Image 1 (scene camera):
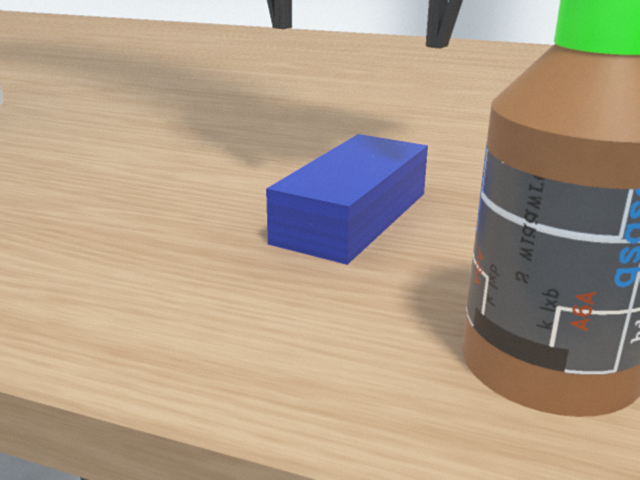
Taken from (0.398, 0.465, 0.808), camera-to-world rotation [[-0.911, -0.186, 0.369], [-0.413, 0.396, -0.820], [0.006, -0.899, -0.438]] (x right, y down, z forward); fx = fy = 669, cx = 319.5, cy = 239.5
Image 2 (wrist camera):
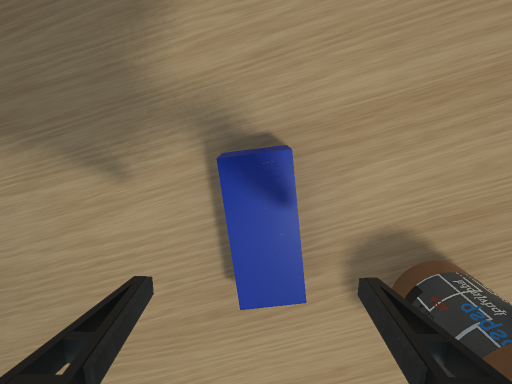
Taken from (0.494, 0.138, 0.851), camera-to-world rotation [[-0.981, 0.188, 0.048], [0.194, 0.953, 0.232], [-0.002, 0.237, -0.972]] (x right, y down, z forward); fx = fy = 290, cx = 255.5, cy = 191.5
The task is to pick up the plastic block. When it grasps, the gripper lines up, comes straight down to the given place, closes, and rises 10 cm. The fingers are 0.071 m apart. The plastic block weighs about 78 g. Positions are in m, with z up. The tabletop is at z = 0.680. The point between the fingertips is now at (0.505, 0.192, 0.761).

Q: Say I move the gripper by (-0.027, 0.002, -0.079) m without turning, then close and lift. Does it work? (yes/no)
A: no
